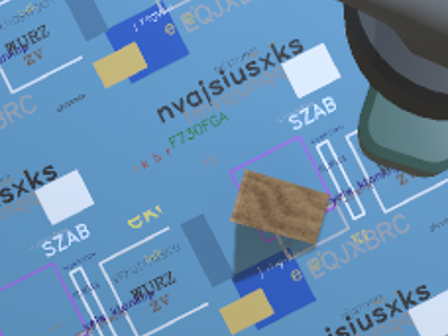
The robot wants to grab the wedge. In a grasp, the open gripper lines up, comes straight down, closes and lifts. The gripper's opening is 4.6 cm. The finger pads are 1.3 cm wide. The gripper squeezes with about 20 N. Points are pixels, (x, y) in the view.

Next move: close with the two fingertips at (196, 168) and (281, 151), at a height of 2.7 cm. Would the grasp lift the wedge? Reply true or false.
false
